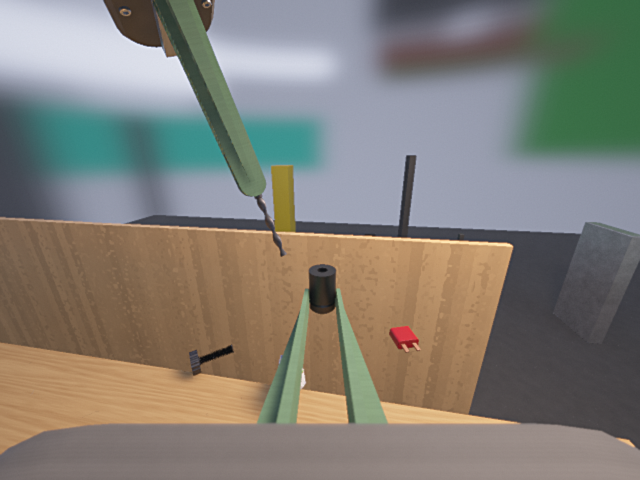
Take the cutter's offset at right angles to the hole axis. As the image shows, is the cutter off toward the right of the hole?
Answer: No
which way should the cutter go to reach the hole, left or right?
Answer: right
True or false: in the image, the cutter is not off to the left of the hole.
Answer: False
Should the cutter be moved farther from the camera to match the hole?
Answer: No
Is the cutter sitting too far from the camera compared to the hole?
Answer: Yes
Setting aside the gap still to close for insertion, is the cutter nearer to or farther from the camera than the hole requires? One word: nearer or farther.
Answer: farther
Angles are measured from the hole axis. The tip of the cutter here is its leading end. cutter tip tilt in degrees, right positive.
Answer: 19
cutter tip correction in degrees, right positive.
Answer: -19
